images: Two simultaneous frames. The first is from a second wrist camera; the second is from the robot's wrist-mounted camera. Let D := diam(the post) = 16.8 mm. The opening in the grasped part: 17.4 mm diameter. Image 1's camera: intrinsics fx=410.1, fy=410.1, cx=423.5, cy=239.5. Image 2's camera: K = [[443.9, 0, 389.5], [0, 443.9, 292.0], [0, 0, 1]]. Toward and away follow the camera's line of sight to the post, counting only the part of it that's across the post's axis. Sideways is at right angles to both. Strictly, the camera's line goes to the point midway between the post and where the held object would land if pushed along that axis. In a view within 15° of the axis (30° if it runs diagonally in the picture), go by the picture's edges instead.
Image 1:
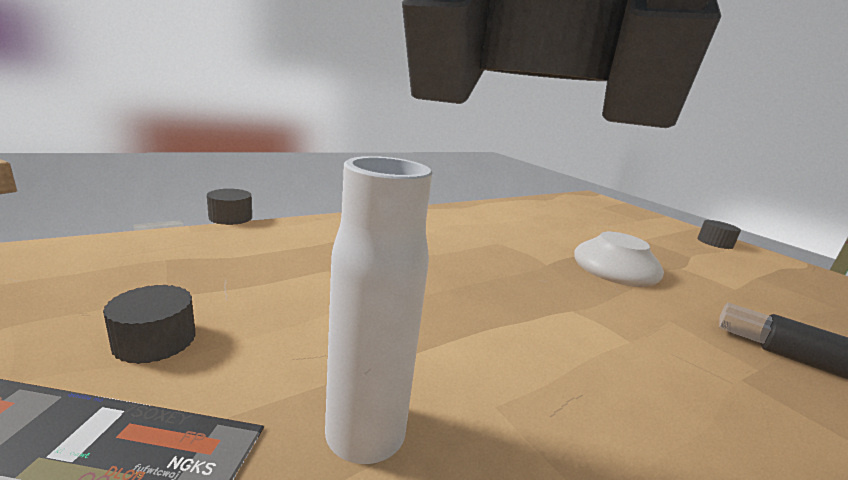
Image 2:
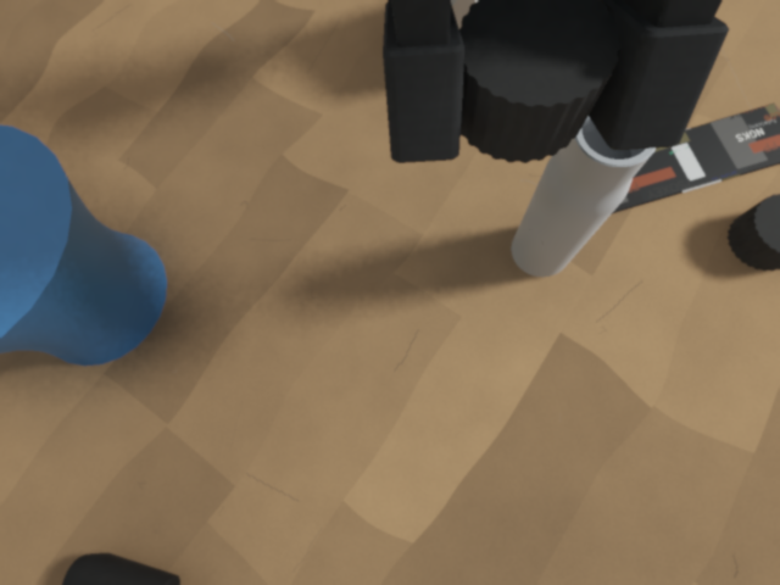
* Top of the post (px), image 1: [388, 165]
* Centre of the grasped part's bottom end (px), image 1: [542, 75]
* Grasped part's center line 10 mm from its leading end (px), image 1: [554, 9]
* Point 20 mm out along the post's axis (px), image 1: [398, 51]
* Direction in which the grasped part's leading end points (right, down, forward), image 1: [-0.09, 0.93, 0.36]
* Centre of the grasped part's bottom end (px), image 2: [517, 104]
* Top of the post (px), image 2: [616, 130]
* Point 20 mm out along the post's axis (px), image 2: [665, 52]
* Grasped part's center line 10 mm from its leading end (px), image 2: [532, 57]
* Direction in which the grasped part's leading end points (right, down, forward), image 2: [0.07, 0.27, 0.96]
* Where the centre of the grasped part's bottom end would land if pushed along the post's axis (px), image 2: [500, 168]
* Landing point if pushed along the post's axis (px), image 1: [519, 183]
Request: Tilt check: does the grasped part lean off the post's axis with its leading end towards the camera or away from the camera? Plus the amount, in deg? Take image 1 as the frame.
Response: Towards, 1 deg
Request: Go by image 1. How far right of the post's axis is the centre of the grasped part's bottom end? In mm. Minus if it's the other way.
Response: +25
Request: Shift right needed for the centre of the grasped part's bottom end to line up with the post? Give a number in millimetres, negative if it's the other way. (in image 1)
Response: -25
